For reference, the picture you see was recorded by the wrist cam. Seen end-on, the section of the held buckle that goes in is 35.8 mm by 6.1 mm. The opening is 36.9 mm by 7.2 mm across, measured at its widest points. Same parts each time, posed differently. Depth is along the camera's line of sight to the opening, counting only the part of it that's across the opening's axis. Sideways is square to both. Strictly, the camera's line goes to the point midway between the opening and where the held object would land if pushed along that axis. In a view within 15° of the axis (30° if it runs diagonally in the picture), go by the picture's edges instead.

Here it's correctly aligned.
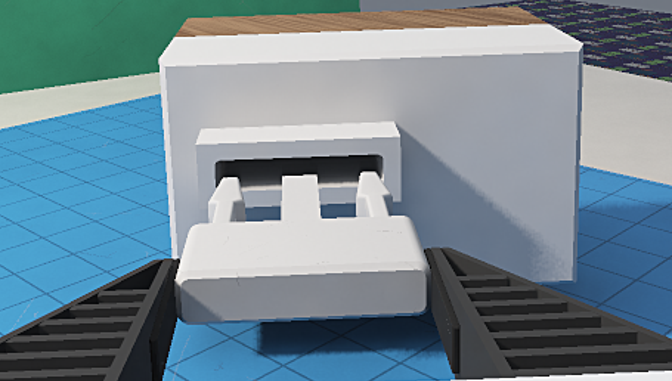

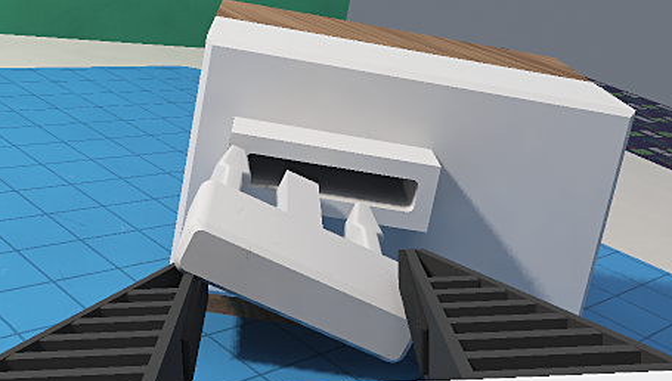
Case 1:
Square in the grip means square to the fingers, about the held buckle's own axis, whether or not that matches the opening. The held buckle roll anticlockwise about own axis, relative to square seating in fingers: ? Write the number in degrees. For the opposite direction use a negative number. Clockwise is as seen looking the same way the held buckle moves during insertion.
-27.7
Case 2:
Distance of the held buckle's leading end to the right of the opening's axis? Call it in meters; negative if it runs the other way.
-0.0073
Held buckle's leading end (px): (296, 189)
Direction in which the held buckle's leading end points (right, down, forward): [-0.03, -0.21, 0.98]

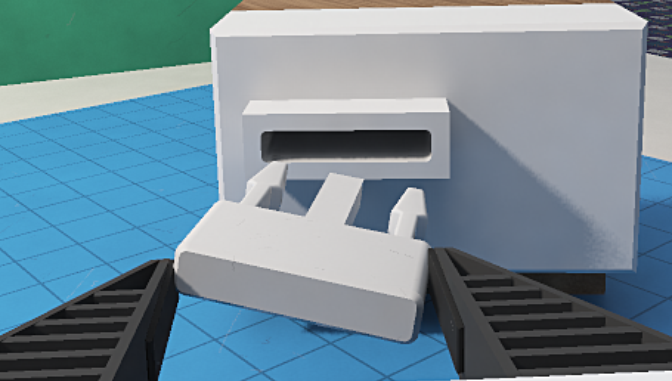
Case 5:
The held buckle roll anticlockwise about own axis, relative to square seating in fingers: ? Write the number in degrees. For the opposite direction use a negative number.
-9.6
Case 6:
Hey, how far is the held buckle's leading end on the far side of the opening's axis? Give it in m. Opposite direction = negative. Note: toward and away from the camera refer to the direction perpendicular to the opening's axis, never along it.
0.0061
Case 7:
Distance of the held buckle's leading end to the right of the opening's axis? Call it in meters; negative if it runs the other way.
0.0012
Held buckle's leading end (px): (345, 189)
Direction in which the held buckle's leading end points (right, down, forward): [0.19, -0.21, 0.96]

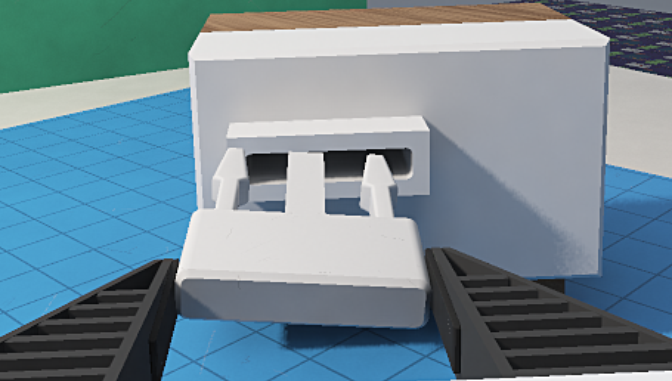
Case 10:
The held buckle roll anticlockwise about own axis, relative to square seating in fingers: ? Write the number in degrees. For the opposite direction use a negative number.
-4.7
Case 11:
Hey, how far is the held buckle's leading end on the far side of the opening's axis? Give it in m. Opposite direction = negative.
-0.0048
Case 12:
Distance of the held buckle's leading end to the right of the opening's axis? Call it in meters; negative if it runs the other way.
-0.0050
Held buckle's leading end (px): (305, 164)
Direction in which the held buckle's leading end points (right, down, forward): [-0.01, -0.33, 0.94]

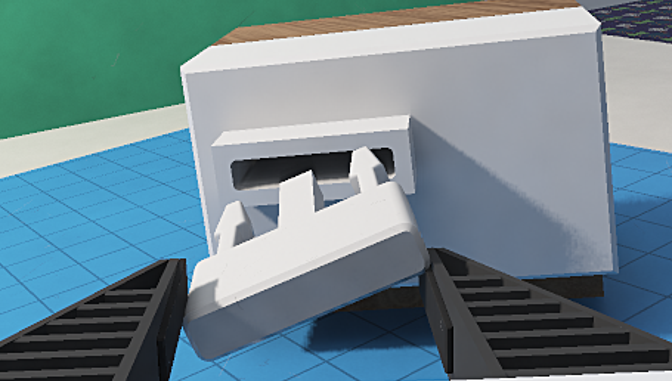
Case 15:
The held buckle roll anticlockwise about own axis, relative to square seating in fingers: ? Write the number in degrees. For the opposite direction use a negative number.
21.8
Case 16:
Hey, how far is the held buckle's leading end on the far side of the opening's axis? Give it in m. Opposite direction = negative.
-0.0003
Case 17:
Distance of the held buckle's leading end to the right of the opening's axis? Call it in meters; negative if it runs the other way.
-0.0002
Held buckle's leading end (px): (301, 188)
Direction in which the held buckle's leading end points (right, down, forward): [-0.03, -0.21, 0.98]

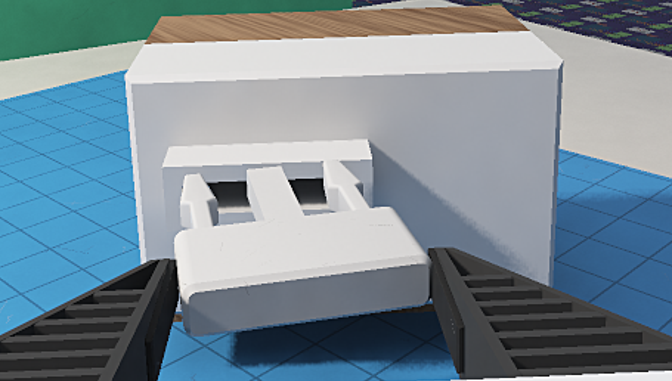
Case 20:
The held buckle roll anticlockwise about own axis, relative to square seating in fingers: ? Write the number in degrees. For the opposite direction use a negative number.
0.0
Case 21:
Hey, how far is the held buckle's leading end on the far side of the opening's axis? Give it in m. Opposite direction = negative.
-0.0056
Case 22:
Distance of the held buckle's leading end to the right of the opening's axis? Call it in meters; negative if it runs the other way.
-0.0012
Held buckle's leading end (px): (263, 180)
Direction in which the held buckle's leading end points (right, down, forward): [-0.21, -0.25, 0.95]

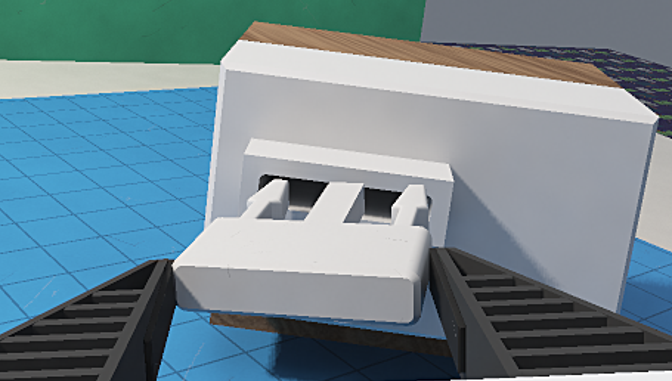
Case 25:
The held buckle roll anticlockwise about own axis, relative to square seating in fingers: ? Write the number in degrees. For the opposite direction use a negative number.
-0.3
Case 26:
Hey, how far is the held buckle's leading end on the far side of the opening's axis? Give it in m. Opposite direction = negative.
-0.0025
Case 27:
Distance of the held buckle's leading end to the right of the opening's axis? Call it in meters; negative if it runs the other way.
0.0006
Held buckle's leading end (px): (347, 196)
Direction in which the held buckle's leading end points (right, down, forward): [0.21, -0.17, 0.96]

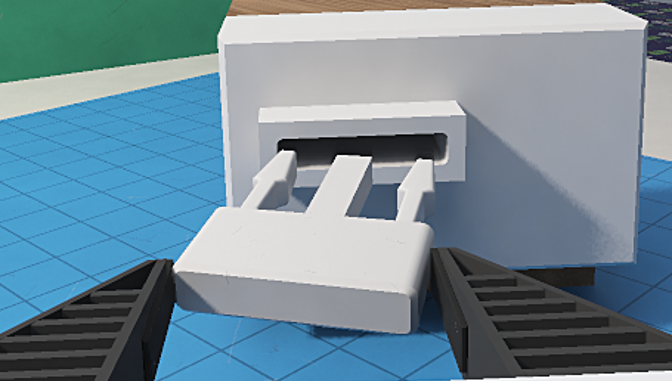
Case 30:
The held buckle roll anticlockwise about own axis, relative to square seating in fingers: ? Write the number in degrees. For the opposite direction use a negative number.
0.9
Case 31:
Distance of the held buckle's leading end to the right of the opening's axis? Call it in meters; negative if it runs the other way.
-0.0023
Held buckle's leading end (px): (355, 168)
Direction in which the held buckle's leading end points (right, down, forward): [0.25, -0.32, 0.92]
